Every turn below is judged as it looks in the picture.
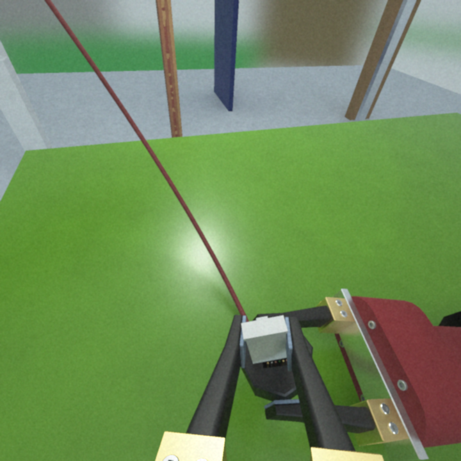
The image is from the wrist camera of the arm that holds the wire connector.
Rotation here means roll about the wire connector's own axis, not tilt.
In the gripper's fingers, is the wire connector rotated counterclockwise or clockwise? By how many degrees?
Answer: counterclockwise, 12°
